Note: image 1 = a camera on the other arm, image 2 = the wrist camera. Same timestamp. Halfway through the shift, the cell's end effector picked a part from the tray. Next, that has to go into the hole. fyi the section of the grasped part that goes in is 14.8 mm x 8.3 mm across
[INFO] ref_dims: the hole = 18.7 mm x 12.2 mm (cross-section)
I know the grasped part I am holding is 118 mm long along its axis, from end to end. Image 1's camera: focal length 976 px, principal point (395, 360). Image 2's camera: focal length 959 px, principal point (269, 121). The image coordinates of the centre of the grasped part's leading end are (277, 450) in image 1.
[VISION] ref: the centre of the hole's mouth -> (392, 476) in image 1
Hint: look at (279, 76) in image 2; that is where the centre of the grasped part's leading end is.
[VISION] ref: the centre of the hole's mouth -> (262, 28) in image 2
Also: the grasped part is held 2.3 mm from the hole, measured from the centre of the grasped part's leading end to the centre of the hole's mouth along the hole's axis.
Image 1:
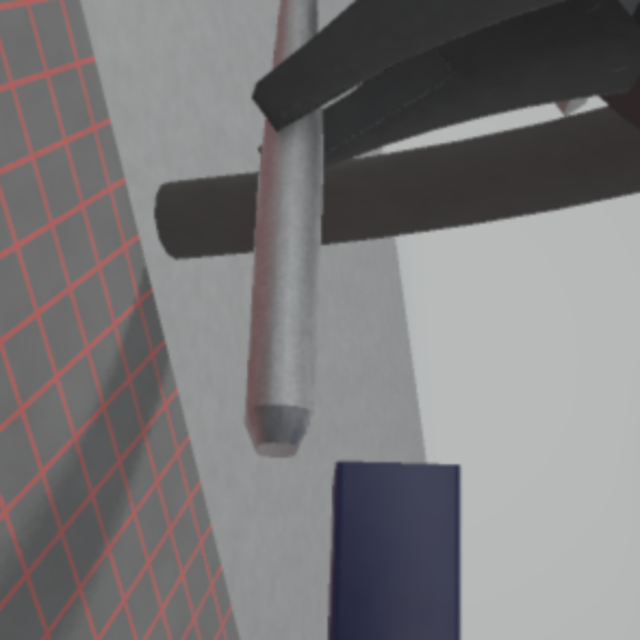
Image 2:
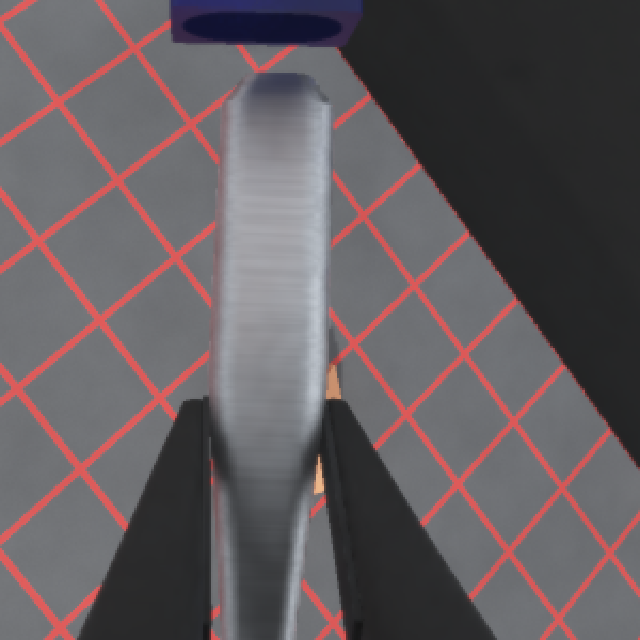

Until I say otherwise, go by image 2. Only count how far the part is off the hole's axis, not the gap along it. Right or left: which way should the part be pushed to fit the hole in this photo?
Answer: It should be pushed to the left.
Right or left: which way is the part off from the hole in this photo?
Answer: It's off to the right.
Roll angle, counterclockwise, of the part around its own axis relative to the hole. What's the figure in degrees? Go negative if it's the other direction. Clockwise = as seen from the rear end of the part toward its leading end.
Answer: +5.8
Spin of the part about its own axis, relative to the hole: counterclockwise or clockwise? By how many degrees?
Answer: counterclockwise, 5.8 degrees
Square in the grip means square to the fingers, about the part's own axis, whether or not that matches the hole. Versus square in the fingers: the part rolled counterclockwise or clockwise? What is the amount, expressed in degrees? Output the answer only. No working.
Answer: counterclockwise, 5.8 degrees
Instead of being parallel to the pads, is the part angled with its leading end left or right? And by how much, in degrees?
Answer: right, 1.9 degrees
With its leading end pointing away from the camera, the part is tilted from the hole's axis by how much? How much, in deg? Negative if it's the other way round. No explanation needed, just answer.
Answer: +0.1
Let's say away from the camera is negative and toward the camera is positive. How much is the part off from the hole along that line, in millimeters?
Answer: -15 mm
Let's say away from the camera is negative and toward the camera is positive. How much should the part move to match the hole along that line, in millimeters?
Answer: +15 mm
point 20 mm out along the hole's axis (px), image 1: (394, 326)
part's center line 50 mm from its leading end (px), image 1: (293, 96)
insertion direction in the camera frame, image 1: [-0.02, 0.96, -0.26]
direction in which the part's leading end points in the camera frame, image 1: [-0.01, 0.96, -0.29]
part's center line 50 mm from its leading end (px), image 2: (264, 476)
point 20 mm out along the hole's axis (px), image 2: (261, 199)
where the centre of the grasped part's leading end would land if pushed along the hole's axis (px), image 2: (279, 60)
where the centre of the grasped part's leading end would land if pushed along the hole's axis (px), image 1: (276, 468)
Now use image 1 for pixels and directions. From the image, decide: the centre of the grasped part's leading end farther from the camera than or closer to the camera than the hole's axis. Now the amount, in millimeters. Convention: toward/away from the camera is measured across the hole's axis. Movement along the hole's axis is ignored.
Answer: closer, 3 mm
